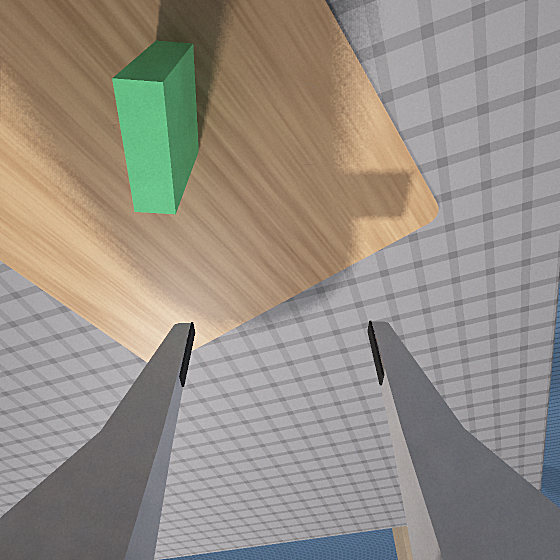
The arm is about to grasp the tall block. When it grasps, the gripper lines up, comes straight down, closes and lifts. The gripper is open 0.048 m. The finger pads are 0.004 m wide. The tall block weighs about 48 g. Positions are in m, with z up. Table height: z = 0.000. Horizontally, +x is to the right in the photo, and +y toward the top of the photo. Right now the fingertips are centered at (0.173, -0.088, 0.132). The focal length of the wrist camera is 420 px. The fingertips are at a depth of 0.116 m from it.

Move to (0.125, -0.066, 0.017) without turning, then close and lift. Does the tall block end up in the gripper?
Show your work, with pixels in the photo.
Open fingertips: (121, 111) and (227, 110)
Their height above the table: 0.017 m
Way in: clear.
The fingers overlap it by 0.048 m from their tips.
Width at the pads: 0.016 m
Once gripped, the pads press on it head-on.
Weight: about 48 g
Center of mass: (165, 123), 0.001 m horizontally from the middle of where it's gripped
The pads can hold that.
Answer: Yes

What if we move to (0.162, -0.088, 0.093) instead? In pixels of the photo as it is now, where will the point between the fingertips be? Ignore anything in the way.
(250, 246)

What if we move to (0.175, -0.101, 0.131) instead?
(287, 353)

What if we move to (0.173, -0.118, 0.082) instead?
(280, 291)

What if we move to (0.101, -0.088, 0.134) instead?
(15, 334)
